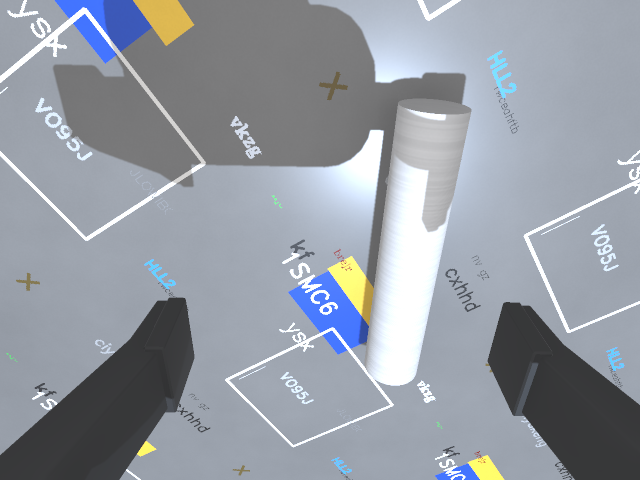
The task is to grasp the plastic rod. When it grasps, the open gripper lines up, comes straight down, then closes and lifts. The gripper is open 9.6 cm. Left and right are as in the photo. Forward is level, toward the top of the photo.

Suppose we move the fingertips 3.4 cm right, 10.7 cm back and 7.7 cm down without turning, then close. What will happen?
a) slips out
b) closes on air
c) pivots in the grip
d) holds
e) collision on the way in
b

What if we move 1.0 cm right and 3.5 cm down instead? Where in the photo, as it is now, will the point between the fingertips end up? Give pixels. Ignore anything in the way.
(365, 269)

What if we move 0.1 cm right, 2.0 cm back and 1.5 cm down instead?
(342, 347)

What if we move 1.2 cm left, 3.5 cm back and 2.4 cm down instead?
(308, 360)
